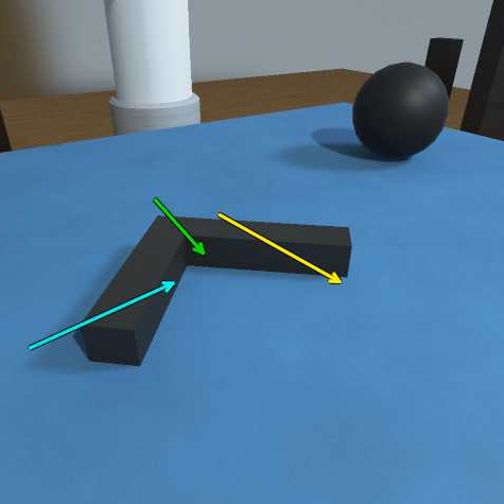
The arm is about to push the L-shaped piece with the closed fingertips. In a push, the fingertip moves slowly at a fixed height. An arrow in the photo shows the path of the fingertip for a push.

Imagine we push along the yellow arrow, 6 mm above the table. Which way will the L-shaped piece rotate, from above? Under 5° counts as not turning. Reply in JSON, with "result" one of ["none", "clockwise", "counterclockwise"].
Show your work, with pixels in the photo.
The push goes from (219, 214) to (339, 281).
In the photo, it goes mostly right.
The center of mass is at (209, 261).
The push's line passes above the center of mass.
Pushing right, above the center of mass, turns it clockwise.
Answer: {"result": "clockwise"}
